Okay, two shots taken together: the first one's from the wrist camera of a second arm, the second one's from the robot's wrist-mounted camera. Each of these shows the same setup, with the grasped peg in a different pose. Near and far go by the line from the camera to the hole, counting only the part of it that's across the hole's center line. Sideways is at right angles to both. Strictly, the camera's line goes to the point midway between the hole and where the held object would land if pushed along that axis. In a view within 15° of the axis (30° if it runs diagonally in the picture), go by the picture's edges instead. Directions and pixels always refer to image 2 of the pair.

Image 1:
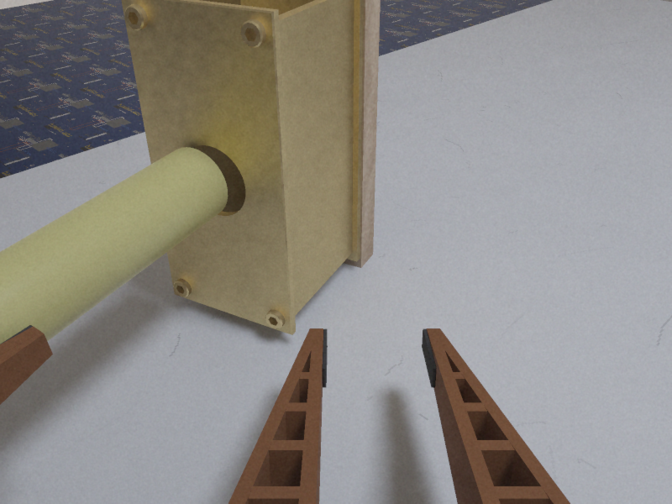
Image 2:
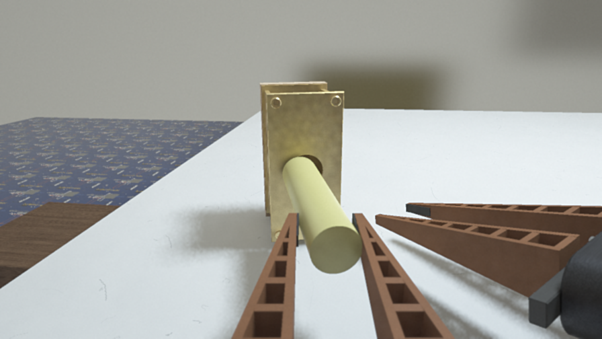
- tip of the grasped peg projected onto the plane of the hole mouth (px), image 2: (299, 172)

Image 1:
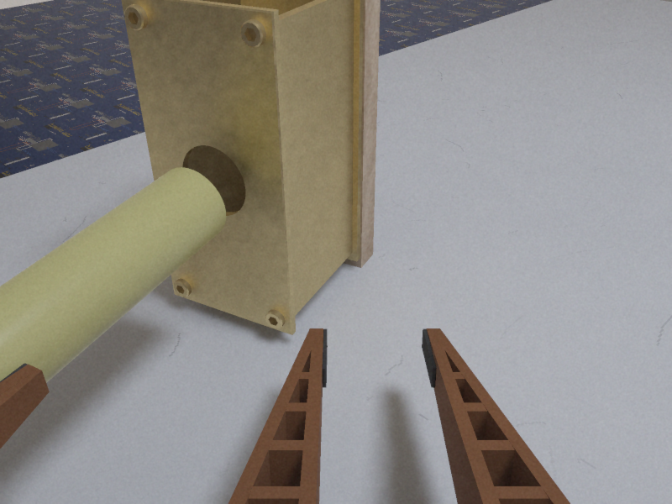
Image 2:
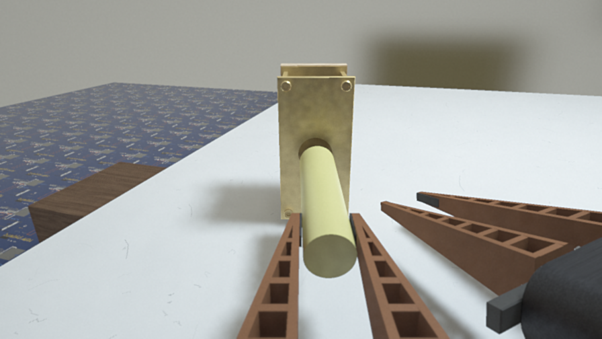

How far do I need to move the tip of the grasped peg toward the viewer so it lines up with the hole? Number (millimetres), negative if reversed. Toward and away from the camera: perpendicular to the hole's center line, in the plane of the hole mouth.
1.7
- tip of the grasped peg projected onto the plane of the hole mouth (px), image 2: (316, 156)

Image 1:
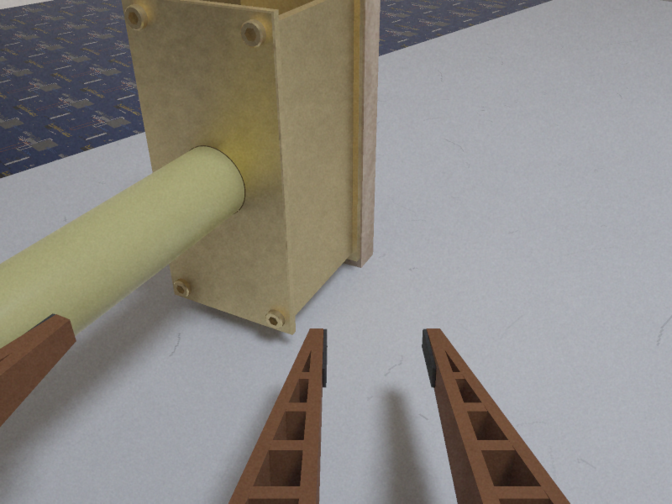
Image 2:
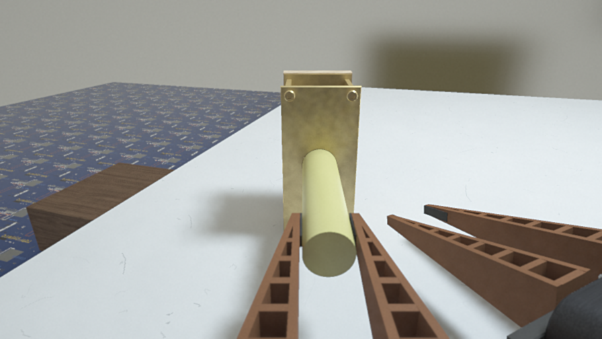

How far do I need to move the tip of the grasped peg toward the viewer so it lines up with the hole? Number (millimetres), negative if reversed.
0.0
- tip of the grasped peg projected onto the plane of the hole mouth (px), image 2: (319, 165)

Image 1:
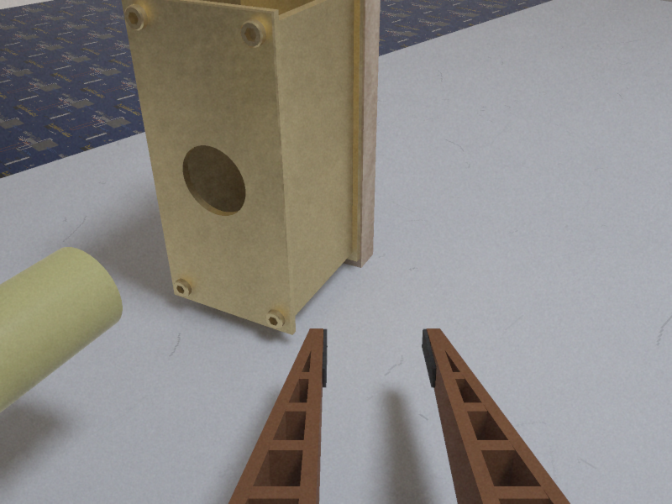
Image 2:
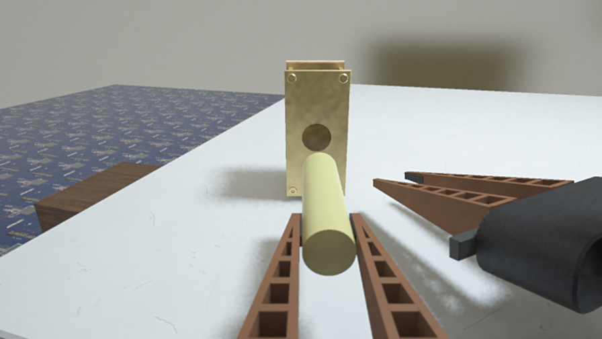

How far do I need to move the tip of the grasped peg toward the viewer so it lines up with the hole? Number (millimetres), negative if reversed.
4.7
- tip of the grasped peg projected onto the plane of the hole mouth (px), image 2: (316, 143)

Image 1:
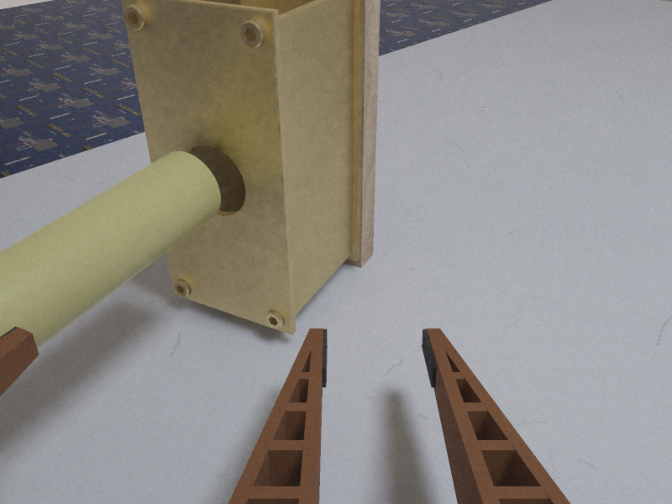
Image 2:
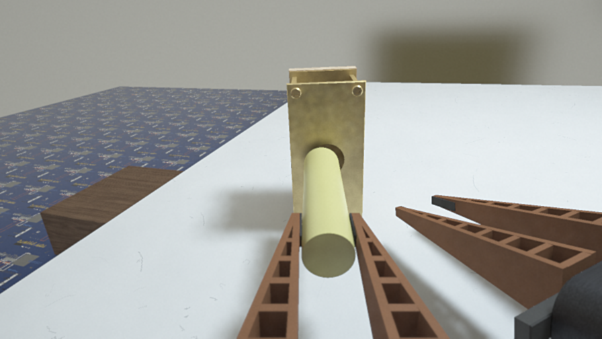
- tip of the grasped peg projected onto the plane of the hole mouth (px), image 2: (320, 160)

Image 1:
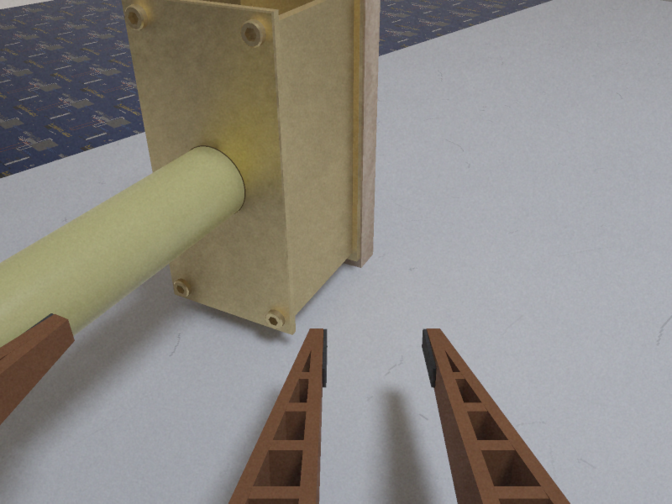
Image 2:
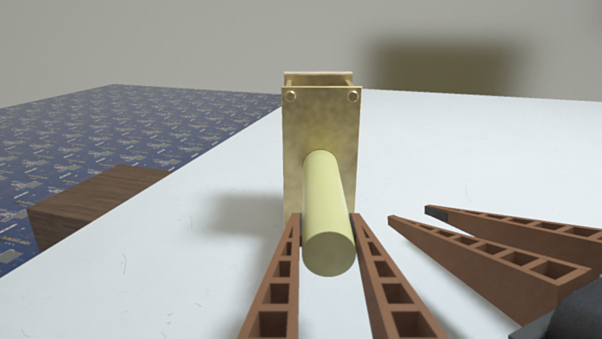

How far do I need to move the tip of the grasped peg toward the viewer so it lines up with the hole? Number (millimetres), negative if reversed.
0.0
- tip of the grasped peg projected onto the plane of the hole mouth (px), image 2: (320, 165)
